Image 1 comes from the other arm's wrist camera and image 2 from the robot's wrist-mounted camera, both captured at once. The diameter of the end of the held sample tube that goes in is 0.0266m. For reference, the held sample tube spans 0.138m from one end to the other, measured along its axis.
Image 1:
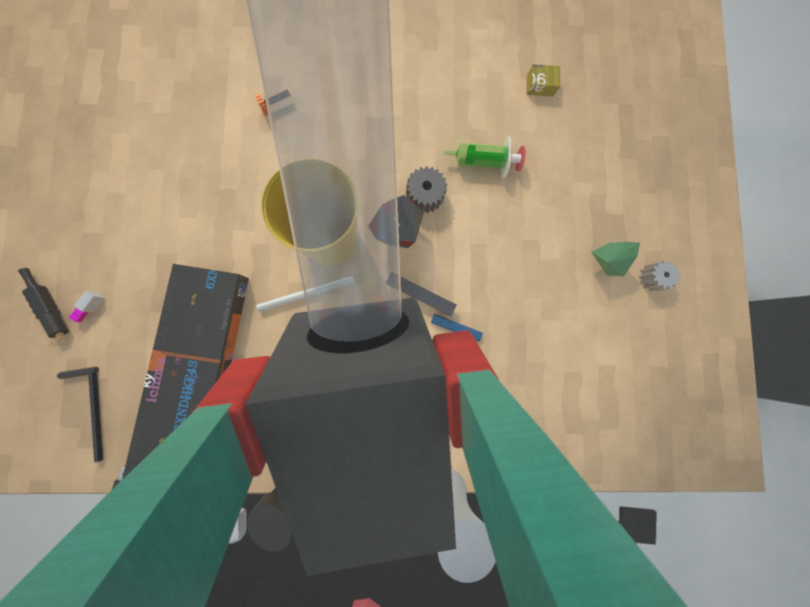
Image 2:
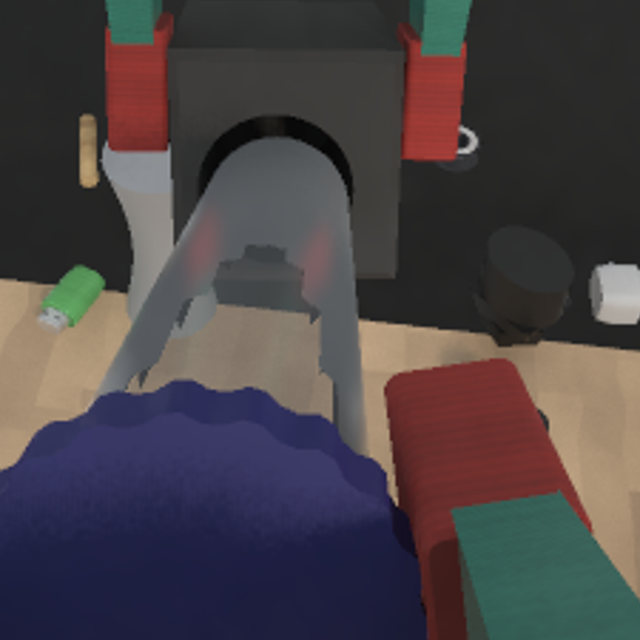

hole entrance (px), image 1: [358, 326]
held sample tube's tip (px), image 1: [356, 317]
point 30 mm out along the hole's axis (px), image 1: [340, 221]
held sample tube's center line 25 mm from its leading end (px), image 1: [347, 234]
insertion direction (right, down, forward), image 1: [0.10, 0.92, 0.38]
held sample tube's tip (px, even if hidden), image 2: [278, 206]
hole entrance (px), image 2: [275, 190]
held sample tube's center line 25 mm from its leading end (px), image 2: [271, 238]
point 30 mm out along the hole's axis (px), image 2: [278, 247]
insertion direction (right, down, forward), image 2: [-0.08, -0.35, 0.93]
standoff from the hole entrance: 1.7 mm
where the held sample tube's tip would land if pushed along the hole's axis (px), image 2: [277, 203]
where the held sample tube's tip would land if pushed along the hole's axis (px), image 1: [357, 322]

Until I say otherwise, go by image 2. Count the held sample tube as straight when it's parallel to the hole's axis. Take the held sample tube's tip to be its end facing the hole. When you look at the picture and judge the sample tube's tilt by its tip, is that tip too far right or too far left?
The tip is too far right.

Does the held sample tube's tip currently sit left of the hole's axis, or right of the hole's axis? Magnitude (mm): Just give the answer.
0.3 mm right

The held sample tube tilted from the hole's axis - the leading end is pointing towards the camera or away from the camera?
away

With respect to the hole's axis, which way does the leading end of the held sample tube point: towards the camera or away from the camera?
away

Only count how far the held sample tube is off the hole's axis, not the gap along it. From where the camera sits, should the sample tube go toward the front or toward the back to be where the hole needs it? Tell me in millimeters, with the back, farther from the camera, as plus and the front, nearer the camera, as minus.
-2.6 mm

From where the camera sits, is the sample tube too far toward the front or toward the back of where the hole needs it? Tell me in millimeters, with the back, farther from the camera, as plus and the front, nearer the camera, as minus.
+2.6 mm

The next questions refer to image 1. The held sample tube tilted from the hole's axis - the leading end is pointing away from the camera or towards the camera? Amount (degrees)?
7 deg away

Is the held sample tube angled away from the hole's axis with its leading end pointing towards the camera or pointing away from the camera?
away

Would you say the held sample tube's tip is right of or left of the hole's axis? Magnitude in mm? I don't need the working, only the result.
0.1 mm left
